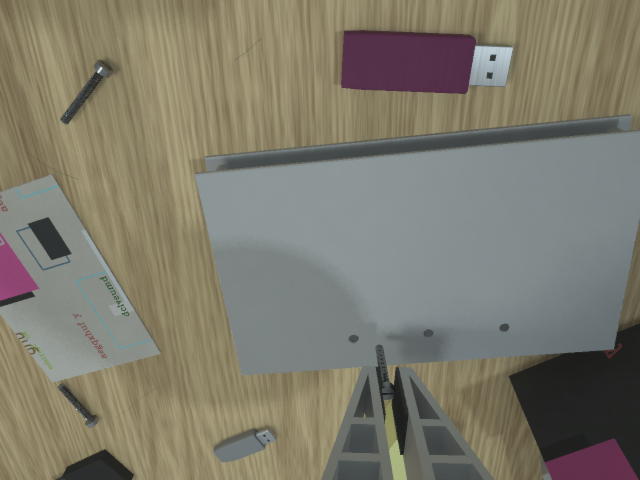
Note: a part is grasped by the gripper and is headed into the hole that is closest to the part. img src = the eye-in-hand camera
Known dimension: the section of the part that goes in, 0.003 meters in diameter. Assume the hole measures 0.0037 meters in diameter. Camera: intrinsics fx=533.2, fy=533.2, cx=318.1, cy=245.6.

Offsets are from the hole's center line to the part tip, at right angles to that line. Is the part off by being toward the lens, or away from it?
Toward the lens, 1.4 mm.

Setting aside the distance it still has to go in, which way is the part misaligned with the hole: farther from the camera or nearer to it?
Nearer

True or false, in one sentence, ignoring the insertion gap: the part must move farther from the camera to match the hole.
True, it must move farther from the camera.

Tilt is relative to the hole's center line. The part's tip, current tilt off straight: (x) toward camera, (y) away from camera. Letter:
y

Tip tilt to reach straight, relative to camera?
4° toward the camera.

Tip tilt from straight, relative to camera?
4° away from the camera.

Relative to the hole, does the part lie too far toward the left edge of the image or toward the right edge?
It lies too far toward the right edge.

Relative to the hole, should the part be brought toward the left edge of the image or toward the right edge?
It should be brought toward the left edge.
